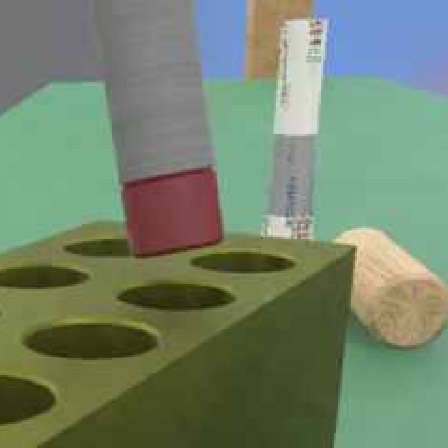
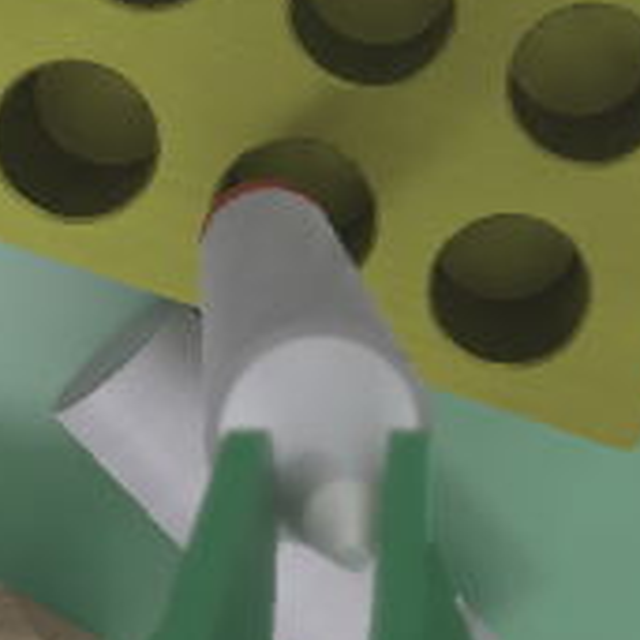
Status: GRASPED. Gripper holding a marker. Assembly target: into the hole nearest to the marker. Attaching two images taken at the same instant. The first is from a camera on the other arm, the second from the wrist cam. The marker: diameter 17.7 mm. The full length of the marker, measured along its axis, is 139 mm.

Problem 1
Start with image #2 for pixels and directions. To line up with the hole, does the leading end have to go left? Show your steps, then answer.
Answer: Leading end at (264, 242), hole at (294, 218)
Gap along the axis ≈ 9.0 mm
Pushed straight in, it lands at (271, 220)
Its miss has a component of 21.3 px left
Scale that way ≈ 7.08 px/mm
Offset = 21.3 / 7.08 = 3.0 mm
Answer: No

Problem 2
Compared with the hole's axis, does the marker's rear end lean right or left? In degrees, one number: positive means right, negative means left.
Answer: 5

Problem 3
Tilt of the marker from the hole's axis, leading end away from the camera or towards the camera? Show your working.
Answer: Leading end at (264, 242)
50 mm back along its center line: (282, 304)
If it were straight, that would be at (216, 394)
The difference has a component of 98.9 px towards the camera
At about 8.48 px/mm, that's 98.9 / 8.48 = 11.7 mm
Its rear end leans asin(11.7 / 50) = 14° that way, so its leading end points away from the camera
Answer: Away

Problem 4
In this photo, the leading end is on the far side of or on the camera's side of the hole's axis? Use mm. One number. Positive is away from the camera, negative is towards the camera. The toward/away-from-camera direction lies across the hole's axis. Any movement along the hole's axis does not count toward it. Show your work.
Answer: Image #2: leading end at (264, 242), hole at (294, 218)
Image #1: leading end at (178, 250), hole at (176, 293)
Let g be the gap along the axis, d the offset away from image #2's camera, and s the offset to the right in image #2
s ≈ -3.0 mm
In image #2 it looks 4.1 mm out along the axis: 0.33 g + 0.94 d + 0.02 s = 4.1
In image #1 it looks 7.9 mm out along the axis: 0.97 g - 0.1 d + 0.24 s = 7.9
Solving: g = 9.0 mm, d = 1.3 mm
Answer: 1.3
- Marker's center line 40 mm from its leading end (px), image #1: (145, 27)
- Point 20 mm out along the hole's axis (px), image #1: (180, 188)
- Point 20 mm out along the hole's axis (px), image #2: (280, 268)
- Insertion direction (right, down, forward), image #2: [-0.02, -0.25, 0.97]
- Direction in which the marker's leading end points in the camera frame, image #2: [-0.17, -0.05, 0.98]
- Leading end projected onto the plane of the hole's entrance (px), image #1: (176, 298)

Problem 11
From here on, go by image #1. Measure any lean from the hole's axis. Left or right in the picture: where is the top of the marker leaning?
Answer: Left

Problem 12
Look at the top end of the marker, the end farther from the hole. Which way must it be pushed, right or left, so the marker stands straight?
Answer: Right
